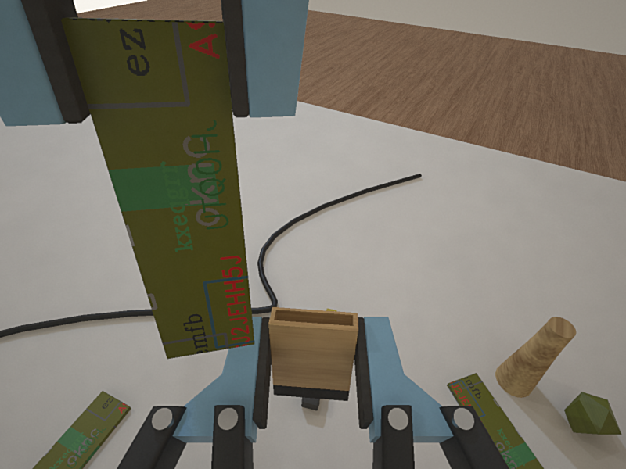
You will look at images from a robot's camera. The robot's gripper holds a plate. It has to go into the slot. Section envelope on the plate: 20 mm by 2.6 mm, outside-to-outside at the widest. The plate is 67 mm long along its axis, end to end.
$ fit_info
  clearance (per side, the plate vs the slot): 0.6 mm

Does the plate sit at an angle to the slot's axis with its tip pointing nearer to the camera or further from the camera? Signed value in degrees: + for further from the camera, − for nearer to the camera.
-1
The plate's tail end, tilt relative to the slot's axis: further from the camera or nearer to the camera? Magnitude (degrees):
Further, 1°
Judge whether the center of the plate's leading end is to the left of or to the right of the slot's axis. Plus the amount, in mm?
Left, 26.0 mm
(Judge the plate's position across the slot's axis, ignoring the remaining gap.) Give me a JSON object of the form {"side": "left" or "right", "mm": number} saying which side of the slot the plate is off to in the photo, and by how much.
{"side": "left", "mm": 26.0}
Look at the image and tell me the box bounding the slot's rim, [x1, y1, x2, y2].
[273, 309, 353, 326]
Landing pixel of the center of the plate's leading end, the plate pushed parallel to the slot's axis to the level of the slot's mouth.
[213, 352]
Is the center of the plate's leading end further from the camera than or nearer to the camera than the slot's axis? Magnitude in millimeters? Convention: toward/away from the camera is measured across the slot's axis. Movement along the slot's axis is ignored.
Nearer, 7.3 mm
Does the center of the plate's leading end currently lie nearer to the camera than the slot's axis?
Yes
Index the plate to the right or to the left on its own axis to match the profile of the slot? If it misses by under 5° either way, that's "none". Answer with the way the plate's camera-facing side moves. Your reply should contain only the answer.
Left
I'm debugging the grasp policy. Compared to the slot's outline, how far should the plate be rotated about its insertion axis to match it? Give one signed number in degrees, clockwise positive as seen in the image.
18°
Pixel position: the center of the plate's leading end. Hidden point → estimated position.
[212, 347]
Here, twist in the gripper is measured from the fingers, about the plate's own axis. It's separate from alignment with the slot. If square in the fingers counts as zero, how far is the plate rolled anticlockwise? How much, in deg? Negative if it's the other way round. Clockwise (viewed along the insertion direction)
0
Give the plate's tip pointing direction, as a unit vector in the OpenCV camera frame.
[-0.03, 0.84, 0.55]
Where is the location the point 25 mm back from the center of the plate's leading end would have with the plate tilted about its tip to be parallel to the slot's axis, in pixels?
[194, 266]
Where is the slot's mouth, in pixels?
[313, 317]
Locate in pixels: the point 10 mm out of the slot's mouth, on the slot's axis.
[314, 290]
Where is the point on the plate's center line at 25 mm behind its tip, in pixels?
[195, 264]
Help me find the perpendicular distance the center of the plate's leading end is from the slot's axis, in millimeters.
27.0 mm
